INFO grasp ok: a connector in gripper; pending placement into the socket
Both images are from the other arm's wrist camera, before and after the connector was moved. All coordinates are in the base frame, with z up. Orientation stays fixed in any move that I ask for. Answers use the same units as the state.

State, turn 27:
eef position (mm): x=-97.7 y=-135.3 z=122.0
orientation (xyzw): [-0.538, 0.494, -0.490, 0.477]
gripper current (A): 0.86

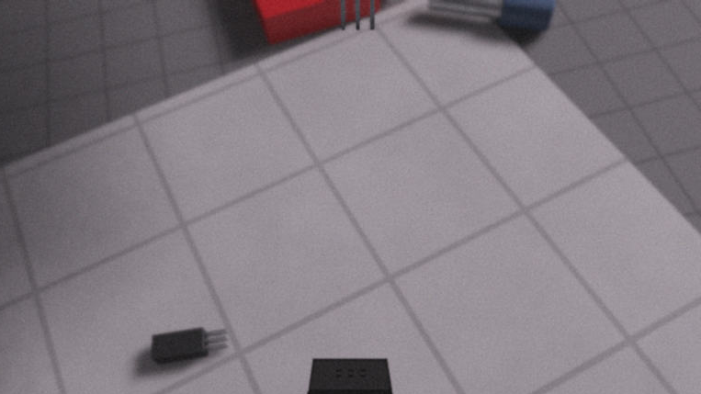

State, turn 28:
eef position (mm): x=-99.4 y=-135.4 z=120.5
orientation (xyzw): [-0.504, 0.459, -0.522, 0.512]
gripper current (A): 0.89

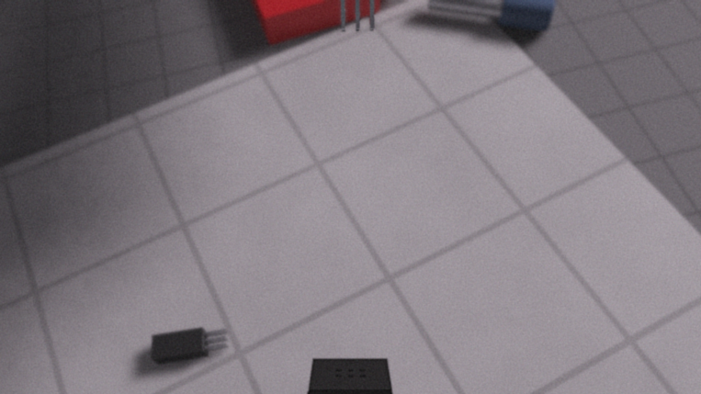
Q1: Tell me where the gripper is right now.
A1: x=-99.4 y=-135.4 z=120.5
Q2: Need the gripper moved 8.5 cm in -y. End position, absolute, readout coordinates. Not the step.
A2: x=-99.4 y=-220.4 z=120.5
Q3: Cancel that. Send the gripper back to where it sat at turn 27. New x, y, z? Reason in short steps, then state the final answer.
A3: Now at x=-99.4 y=-135.4 z=120.5
Move by x=1.7 y=0.1 z=1.5
x: -99.4 + 1.7 = -97.7
y: -135.4 + 0.1 = -135.3
z: 120.5 + 1.5 = 122.0
Final answer: x=-97.7 y=-135.3 z=122.0
